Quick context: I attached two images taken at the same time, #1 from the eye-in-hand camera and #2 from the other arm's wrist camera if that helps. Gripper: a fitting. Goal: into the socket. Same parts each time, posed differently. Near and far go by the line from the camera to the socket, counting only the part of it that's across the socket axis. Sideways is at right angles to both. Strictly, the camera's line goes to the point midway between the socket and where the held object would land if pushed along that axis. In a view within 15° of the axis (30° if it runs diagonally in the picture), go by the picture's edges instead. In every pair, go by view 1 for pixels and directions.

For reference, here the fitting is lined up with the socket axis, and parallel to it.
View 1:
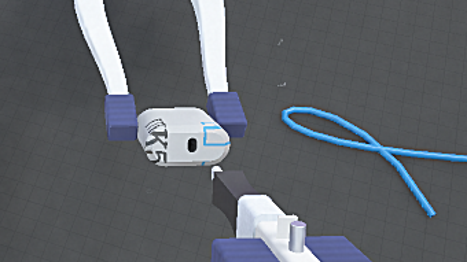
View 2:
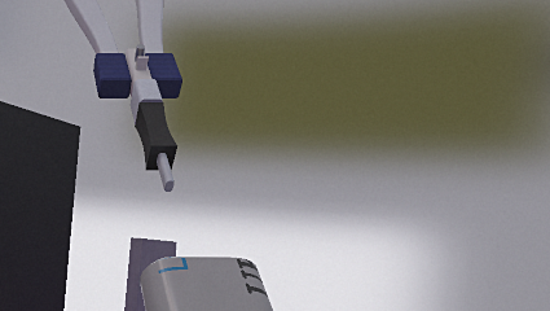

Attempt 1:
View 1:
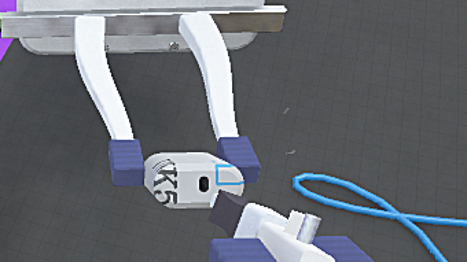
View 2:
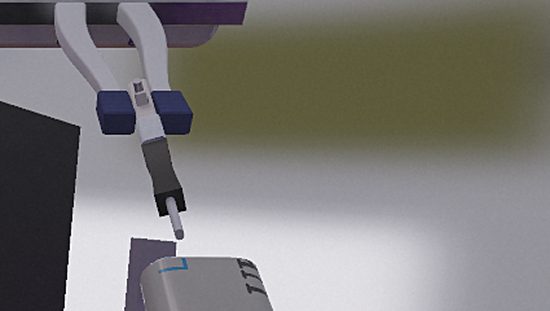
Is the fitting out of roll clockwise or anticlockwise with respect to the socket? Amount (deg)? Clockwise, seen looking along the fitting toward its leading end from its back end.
20.0 deg clockwise
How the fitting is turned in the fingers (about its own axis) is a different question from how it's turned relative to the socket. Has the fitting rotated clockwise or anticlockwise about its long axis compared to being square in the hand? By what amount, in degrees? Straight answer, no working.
20.0 deg clockwise
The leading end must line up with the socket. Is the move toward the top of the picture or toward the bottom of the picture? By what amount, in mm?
2 mm up
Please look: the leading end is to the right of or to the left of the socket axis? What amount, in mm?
0 mm
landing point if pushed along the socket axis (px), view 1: x=203, y=192

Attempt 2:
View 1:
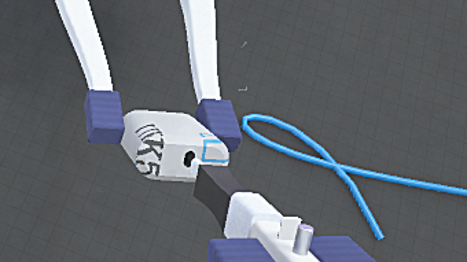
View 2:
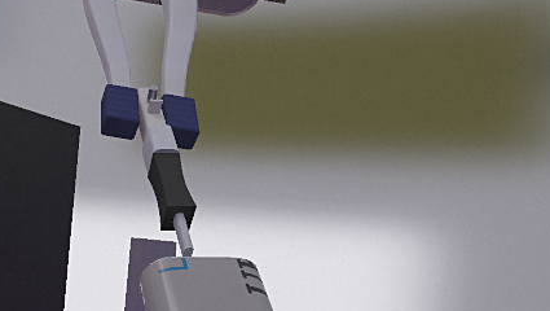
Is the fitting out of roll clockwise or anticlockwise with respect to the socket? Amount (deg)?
0.0 deg
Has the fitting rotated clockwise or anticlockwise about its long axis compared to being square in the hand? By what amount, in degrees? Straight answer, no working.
7.4 deg clockwise
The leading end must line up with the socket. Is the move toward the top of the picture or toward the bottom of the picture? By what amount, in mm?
0 mm
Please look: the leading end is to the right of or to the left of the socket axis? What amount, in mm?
0 mm
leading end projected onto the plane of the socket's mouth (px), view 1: x=189, y=159

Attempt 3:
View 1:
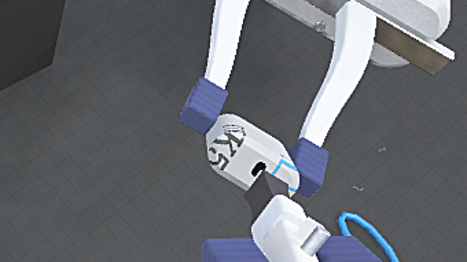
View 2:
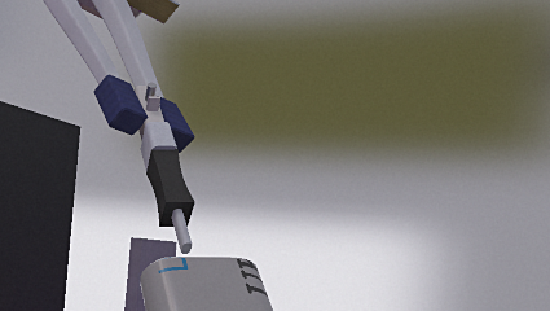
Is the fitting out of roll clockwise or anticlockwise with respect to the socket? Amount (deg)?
0.0 deg
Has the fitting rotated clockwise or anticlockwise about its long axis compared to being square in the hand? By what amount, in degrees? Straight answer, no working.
31.1 deg clockwise
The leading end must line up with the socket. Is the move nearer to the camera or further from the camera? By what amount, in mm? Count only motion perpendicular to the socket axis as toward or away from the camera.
0 mm
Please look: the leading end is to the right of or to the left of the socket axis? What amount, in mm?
0 mm
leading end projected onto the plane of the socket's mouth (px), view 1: x=258, y=170
